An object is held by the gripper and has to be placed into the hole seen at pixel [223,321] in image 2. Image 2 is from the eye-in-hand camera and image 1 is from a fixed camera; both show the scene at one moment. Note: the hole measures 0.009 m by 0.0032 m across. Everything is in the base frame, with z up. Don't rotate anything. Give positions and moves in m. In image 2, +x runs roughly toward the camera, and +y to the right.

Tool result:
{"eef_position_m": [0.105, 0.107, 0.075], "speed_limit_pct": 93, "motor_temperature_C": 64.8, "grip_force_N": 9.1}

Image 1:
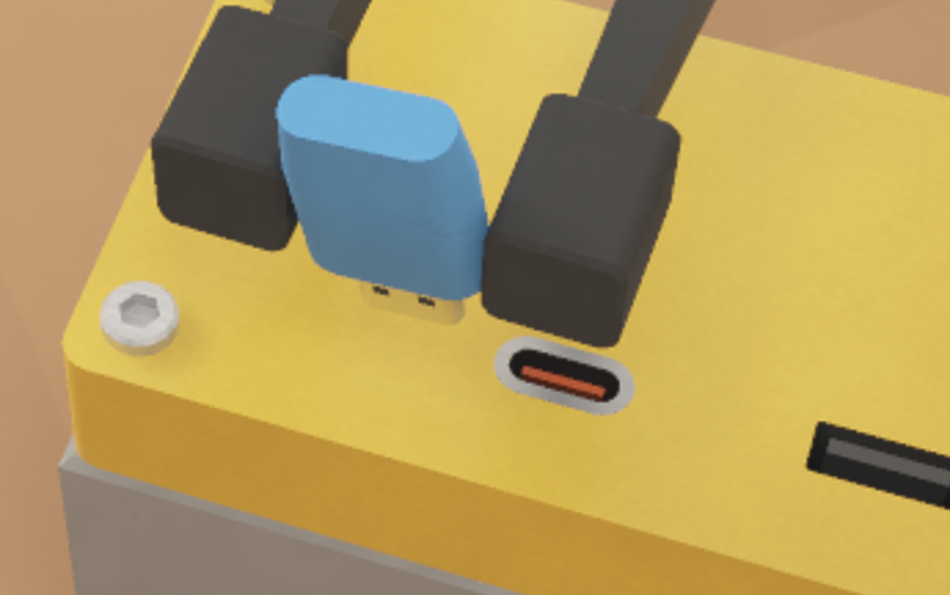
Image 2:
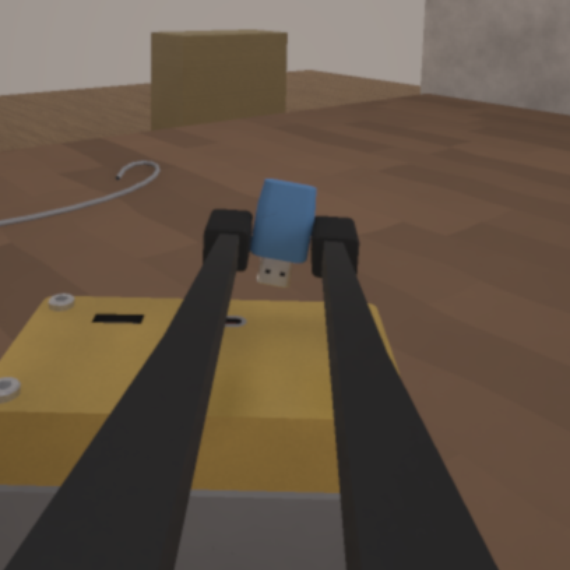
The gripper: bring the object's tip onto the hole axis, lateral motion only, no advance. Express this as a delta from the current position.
[0.003, -0.012, 0.000]
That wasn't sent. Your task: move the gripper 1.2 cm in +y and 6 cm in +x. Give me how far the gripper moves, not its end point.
[0.060, 0.012, 0.000]
